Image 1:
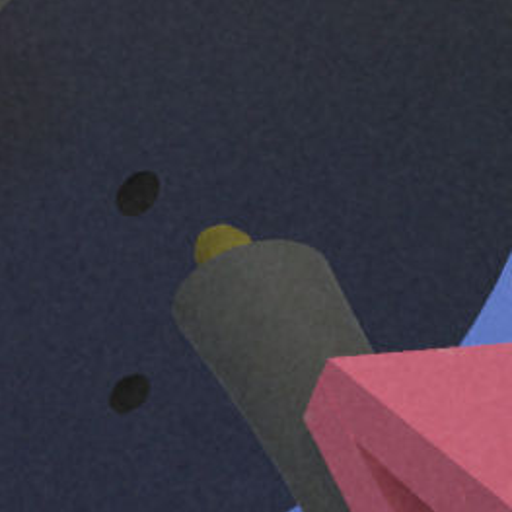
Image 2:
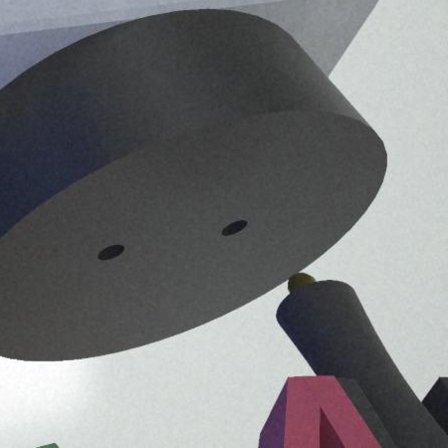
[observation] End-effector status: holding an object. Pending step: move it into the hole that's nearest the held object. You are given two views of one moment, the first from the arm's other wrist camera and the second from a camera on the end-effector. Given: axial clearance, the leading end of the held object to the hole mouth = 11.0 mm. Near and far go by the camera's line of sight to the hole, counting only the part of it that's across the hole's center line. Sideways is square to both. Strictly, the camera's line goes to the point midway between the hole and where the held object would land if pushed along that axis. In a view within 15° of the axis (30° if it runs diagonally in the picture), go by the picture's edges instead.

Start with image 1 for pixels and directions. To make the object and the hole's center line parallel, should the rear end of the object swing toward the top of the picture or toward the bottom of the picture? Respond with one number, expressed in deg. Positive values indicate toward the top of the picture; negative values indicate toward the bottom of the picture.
20
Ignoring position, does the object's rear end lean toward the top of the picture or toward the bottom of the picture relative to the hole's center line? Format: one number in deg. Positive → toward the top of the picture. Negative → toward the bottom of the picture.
-20
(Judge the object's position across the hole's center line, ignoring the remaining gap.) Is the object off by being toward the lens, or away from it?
Toward the lens, 4 mm.
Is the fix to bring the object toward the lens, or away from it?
Away from the lens, 4 mm.
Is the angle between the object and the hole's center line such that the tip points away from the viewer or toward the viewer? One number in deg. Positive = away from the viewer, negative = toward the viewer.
3
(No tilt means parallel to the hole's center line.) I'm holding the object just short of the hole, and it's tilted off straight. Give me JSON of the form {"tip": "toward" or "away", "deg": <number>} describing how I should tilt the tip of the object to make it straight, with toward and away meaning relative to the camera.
{"tip": "toward", "deg": 3}
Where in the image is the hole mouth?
(138, 193)
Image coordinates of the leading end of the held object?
(216, 238)
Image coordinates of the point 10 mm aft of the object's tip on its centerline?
(285, 350)
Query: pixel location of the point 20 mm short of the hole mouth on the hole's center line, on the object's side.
(345, 332)
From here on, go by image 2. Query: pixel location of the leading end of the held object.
(298, 279)
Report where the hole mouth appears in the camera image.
(234, 228)
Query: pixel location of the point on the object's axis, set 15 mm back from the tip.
(355, 369)
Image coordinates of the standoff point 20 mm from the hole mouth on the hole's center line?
(309, 351)
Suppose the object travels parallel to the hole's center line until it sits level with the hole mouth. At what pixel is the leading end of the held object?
(257, 215)
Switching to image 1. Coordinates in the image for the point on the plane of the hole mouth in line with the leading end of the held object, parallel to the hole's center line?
(113, 170)
